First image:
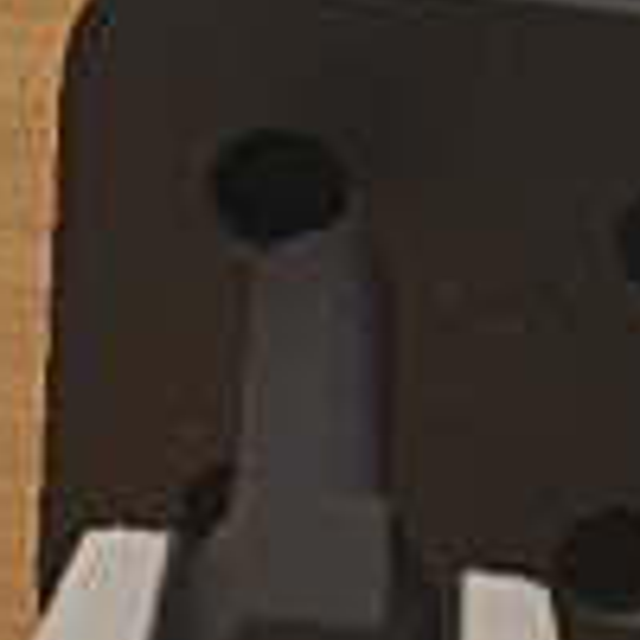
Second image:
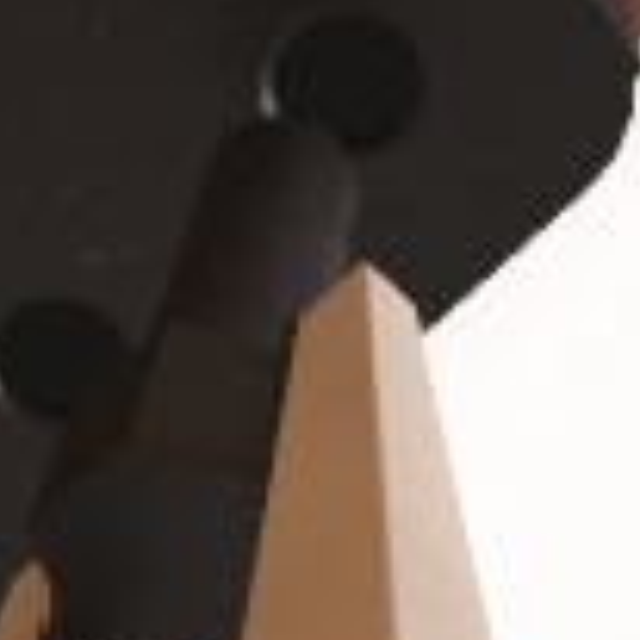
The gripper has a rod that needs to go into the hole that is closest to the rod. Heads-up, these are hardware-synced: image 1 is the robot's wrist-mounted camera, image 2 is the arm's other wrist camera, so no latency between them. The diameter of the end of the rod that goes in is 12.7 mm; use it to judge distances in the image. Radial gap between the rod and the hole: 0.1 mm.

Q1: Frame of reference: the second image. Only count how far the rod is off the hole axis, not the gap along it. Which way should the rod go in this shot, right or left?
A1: It should go right.
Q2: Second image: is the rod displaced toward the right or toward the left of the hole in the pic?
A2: toward the left
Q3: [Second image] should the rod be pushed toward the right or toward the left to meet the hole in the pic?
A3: toward the right
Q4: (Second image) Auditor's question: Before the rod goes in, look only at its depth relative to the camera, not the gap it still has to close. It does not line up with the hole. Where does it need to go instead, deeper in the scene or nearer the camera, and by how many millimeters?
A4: Nearer the camera, 3.5 mm
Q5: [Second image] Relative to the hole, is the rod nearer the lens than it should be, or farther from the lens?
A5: Farther
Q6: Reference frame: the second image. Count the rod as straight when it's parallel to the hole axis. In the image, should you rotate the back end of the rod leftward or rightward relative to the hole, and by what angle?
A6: Rightward, 3°
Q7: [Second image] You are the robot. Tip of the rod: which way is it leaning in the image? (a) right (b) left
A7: a
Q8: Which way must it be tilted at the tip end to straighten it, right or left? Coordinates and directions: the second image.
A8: left
